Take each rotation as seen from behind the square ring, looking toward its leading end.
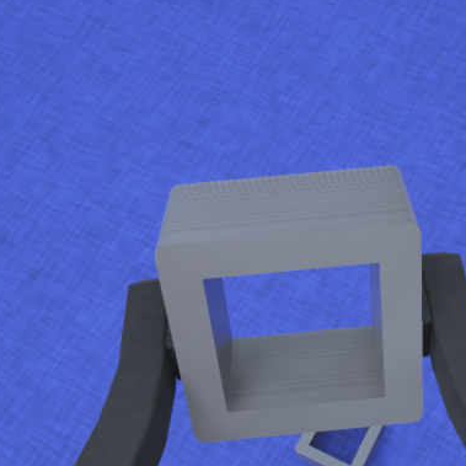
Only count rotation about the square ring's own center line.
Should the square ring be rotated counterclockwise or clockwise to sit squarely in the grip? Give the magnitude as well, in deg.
0°
